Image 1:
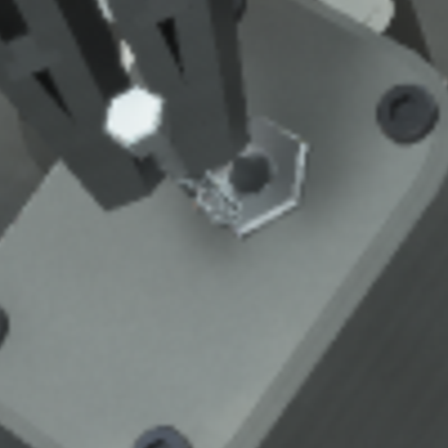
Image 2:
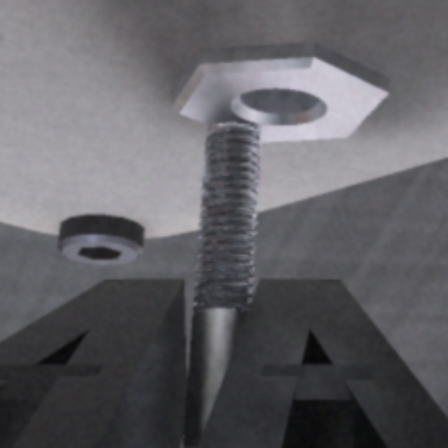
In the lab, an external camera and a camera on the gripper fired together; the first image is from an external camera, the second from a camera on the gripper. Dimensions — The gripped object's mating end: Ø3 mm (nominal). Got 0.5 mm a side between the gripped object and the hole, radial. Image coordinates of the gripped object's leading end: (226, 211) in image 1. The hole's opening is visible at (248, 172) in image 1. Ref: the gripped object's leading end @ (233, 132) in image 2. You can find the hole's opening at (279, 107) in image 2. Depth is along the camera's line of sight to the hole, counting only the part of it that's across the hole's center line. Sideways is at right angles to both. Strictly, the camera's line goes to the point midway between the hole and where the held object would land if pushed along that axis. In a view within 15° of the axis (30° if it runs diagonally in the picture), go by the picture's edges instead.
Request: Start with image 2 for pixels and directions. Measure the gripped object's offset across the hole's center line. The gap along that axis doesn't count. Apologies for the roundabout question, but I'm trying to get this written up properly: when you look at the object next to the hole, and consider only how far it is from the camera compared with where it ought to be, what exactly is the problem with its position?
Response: It's too far from the camera
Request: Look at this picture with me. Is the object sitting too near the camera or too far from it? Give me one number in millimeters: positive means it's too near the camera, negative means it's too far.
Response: -3.2 mm
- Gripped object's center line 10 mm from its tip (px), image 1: (179, 162)
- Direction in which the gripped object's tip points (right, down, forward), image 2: [0.00, -0.85, 0.52]
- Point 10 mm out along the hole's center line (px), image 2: (269, 302)
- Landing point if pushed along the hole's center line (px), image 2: (233, 129)
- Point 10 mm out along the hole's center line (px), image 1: (201, 123)
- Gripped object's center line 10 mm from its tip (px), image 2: (221, 322)
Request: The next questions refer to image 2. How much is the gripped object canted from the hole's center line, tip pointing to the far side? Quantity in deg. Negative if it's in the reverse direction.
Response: +1
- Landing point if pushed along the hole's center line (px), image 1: (227, 212)
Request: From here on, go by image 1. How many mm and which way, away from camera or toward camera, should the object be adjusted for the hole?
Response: 1.4 mm away from the camera.
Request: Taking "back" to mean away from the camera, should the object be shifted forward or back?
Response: back
